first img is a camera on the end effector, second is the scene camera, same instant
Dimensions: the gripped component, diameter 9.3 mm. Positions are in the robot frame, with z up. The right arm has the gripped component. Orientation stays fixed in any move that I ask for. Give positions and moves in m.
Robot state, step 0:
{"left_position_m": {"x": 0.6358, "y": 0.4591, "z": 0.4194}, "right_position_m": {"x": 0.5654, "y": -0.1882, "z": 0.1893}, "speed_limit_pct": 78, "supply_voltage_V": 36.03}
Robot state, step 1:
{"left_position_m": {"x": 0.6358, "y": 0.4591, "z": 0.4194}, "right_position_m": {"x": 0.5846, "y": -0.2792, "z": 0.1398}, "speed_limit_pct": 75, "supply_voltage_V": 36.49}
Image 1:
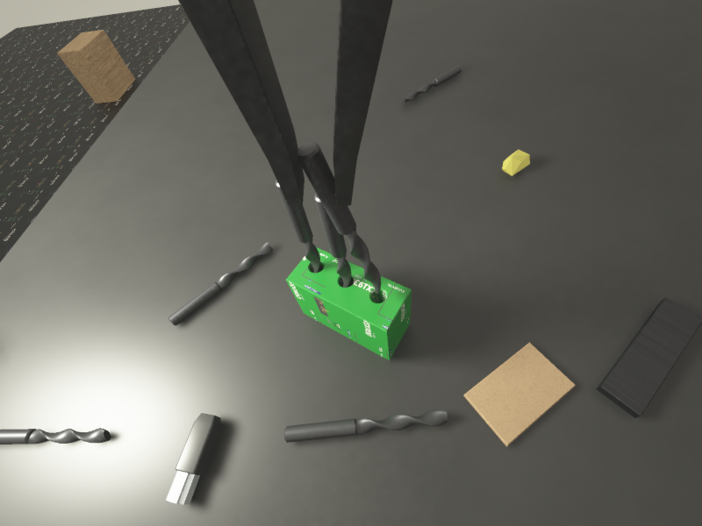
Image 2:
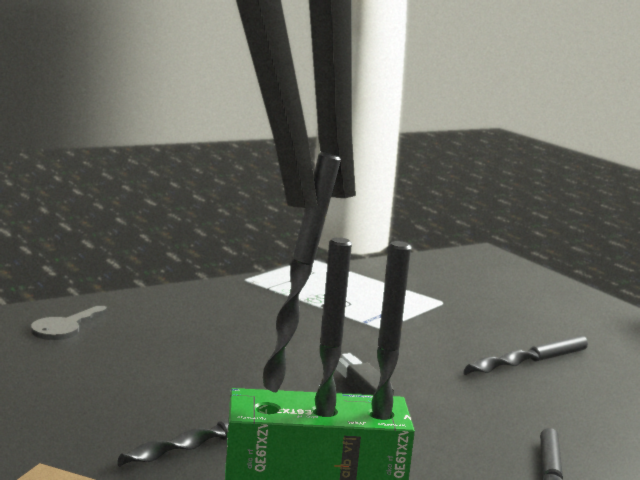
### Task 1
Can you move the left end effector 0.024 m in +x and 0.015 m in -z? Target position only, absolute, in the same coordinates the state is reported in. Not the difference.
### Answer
{"x": 0.6598, "y": 0.4591, "z": 0.4044}

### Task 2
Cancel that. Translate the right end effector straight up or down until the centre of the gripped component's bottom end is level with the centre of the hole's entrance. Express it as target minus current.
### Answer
{"x": 0.0000, "y": 0.0000, "z": -0.0094}
